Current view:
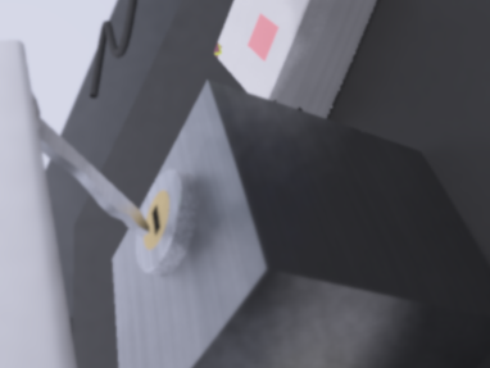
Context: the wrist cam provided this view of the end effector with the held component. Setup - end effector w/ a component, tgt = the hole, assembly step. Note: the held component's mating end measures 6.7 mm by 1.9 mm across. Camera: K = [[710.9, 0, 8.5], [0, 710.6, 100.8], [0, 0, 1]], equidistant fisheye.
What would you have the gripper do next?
Swing the component's back end 24.5 degrees down in the image and 13.1 degrees farther from the camera, pivoting on its tip. Shift the component 3 mm up in the image and 2 mm farther from the camera. Then slide it straight in.
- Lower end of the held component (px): (145, 231)
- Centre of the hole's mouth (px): (156, 219)
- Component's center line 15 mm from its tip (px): (96, 186)
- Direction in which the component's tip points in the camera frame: [0.71, 0.66, 0.24]
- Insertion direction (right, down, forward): [0.96, 0.28, 0.10]
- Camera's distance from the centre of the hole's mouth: 14.8 cm
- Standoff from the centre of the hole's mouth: 2 mm
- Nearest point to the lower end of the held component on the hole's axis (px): (145, 217)
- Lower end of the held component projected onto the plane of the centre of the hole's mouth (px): (156, 234)
